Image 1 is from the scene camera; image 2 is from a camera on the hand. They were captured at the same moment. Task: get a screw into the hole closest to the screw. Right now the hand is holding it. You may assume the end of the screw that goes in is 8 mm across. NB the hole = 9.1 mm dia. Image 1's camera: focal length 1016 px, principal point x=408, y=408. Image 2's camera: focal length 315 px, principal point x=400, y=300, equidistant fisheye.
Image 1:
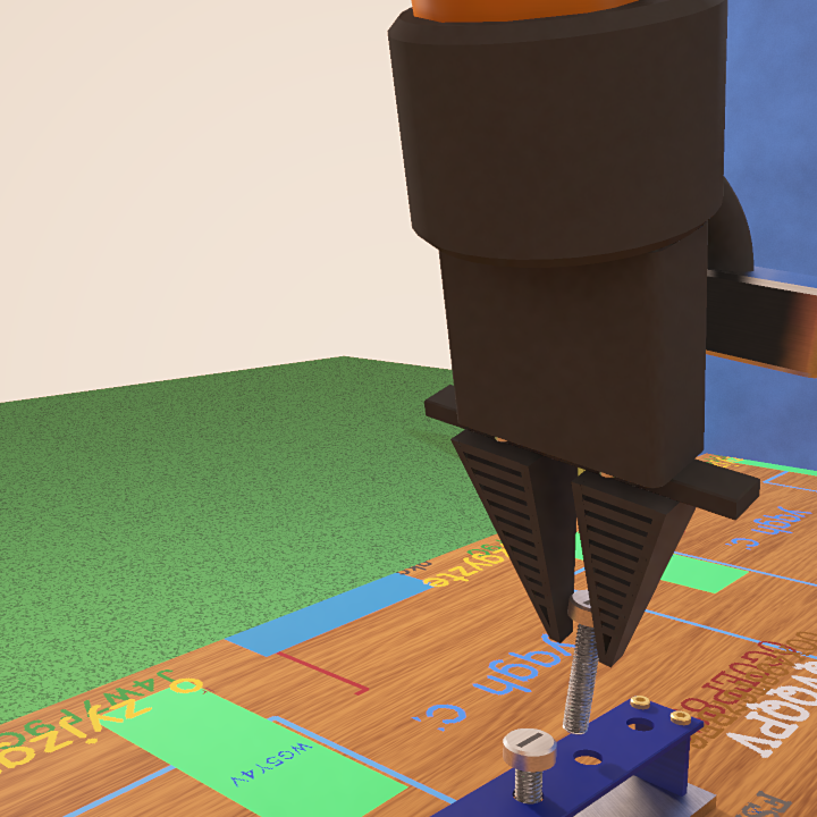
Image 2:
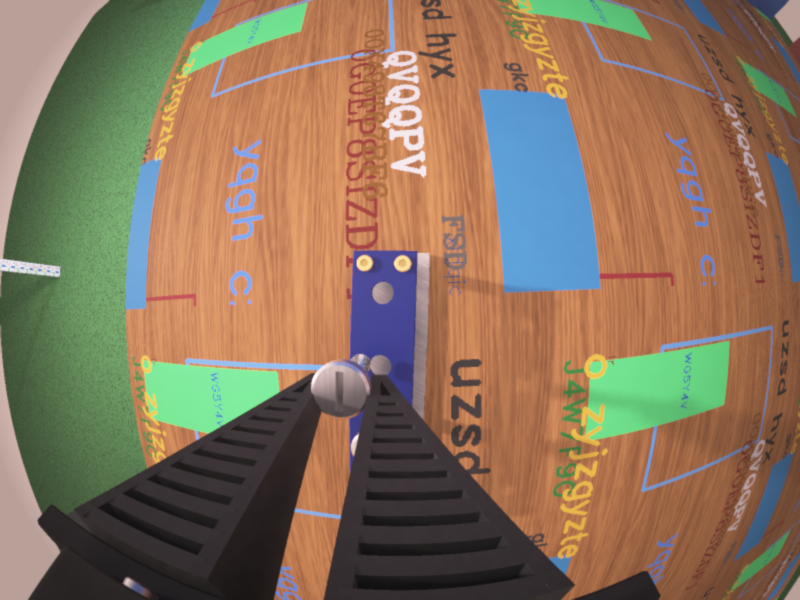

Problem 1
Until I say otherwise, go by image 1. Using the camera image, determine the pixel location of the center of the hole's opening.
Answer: x=588, y=757

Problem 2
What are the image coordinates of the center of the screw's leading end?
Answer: x=574, y=728

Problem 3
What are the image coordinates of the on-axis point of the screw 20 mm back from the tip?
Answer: x=583, y=671

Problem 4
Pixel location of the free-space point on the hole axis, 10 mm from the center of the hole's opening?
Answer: x=589, y=727

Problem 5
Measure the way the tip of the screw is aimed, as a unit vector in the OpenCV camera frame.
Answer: [-0.10, 0.96, 0.26]

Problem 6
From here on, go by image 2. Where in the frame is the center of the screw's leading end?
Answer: x=360, y=363

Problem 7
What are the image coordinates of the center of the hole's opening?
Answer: x=380, y=366

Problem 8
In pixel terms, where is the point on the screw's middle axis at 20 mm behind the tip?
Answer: x=353, y=373

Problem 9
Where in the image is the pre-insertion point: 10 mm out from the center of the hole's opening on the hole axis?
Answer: x=375, y=370

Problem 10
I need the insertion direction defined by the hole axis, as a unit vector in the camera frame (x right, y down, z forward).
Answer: [0.12, 0.04, 0.99]

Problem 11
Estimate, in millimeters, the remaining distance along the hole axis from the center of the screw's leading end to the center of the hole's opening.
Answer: 6.6 mm

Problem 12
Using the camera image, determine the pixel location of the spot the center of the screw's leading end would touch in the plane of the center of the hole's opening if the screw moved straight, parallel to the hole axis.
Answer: x=364, y=361

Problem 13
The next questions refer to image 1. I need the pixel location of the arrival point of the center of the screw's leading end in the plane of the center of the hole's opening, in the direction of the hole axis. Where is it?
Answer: x=574, y=747

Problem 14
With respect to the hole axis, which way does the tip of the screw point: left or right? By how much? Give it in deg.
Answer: 5.8 degrees left

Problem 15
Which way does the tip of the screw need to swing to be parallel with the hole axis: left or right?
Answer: right

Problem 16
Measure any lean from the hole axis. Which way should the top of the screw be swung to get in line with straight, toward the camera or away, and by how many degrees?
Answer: Away from the camera, 3.5°

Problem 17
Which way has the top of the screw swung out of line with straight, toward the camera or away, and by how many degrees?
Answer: Toward the camera, 3.5°

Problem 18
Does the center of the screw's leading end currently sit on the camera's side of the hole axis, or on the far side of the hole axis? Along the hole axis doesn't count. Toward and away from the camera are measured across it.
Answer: far side
